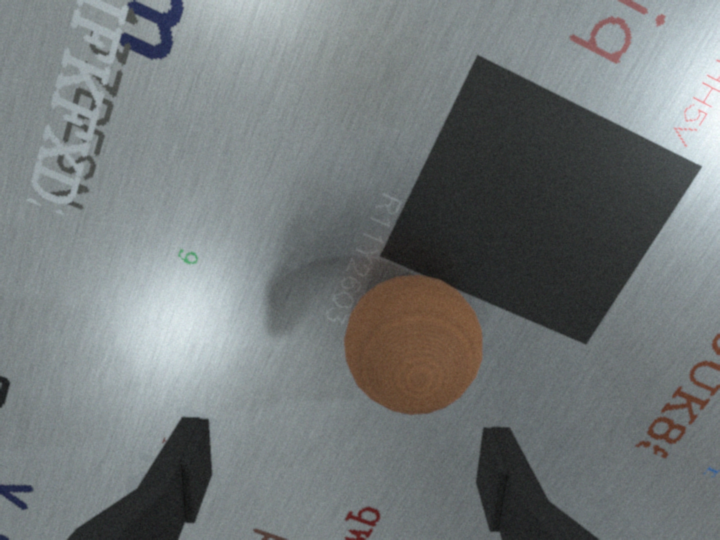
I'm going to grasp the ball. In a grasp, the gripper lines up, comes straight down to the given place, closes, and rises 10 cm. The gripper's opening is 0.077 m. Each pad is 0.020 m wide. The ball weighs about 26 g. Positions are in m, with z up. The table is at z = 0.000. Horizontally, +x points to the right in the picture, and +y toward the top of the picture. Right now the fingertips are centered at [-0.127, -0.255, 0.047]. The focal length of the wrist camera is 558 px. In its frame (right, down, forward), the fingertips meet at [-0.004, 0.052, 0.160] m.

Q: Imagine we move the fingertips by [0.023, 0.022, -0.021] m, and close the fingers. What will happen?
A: It's held firmly, and lifts cleanly.
